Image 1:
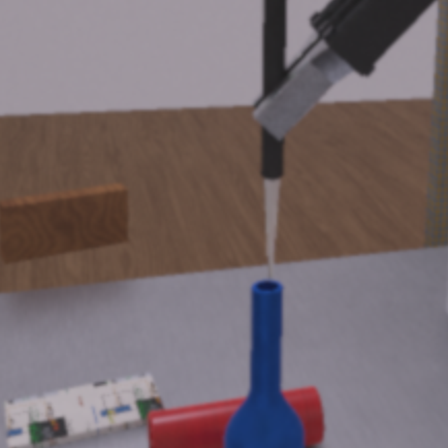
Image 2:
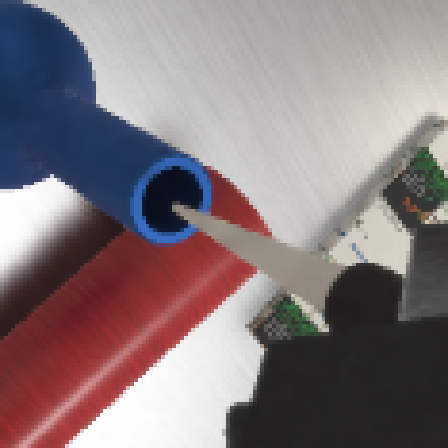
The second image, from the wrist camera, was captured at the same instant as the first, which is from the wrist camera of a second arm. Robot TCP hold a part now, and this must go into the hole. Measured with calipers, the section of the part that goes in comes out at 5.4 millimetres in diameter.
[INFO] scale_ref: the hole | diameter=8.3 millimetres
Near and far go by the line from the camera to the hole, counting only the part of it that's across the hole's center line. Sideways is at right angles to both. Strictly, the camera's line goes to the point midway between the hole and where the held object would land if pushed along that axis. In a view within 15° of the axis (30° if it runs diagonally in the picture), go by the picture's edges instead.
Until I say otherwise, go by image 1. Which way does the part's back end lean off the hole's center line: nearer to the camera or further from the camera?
nearer

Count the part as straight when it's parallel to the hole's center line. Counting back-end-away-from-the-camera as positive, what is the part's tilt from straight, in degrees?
-3 degrees

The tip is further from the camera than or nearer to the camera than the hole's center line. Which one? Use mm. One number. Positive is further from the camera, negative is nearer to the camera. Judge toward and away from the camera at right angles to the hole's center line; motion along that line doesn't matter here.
-1

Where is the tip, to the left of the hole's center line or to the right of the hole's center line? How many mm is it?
right, 1 mm
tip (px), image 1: (270, 278)
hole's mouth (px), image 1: (267, 286)
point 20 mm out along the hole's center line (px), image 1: (268, 232)
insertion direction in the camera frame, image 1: [-0.04, 0.98, 0.19]
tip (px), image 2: (176, 207)
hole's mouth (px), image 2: (172, 200)
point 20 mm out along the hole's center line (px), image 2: (255, 252)
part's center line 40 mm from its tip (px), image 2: (366, 306)
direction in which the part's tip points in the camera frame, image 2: [-0.64, -0.25, 0.73]
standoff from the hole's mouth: 3 mm
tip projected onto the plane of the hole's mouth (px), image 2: (163, 199)
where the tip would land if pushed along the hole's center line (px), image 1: (270, 287)
